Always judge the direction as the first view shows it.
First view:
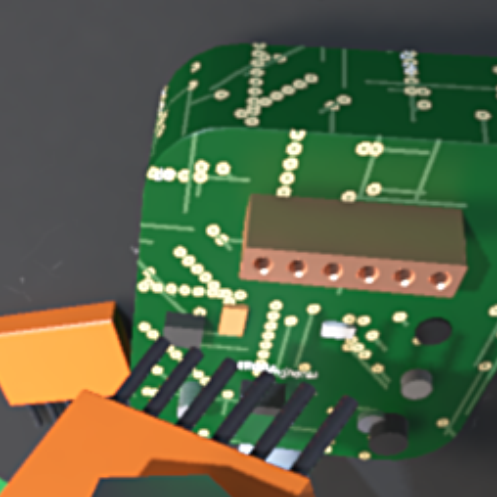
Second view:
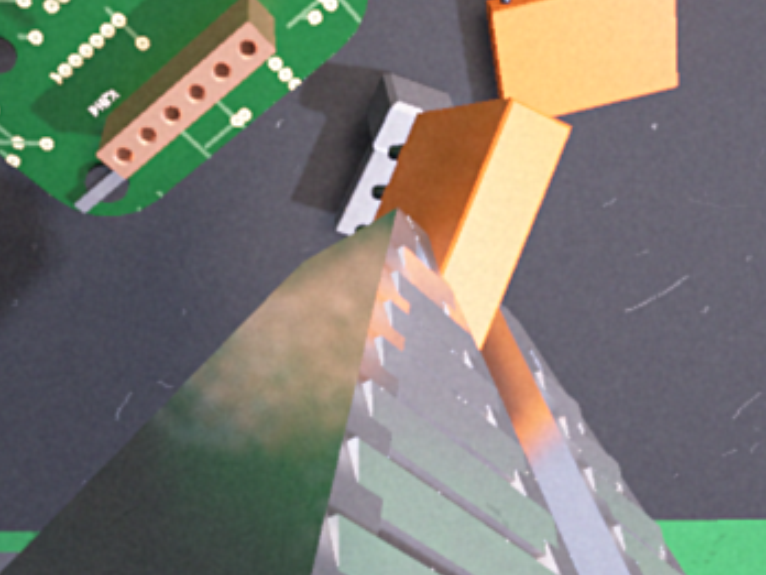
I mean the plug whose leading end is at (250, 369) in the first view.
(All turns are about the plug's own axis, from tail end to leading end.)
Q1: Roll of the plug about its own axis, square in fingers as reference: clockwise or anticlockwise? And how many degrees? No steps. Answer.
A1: 15 deg anticlockwise
